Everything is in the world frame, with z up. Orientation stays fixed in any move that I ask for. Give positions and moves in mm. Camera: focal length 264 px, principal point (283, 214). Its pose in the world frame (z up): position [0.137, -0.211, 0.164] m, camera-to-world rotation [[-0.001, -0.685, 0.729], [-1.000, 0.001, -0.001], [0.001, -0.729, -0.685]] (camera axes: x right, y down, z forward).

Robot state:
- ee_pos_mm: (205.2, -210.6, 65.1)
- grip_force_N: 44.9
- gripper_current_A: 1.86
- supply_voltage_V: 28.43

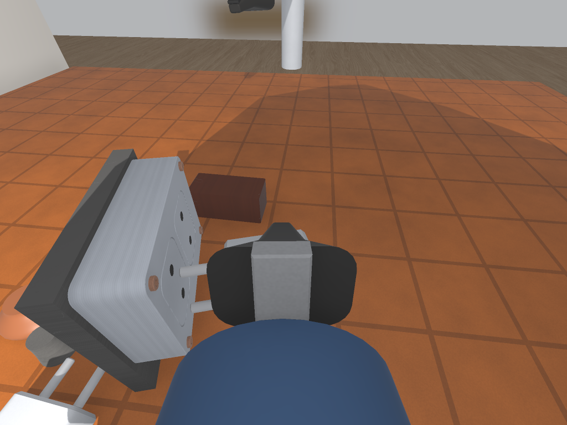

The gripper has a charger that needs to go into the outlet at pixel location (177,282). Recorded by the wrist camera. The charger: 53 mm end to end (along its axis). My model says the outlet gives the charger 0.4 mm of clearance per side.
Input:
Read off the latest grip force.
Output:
44.9 N
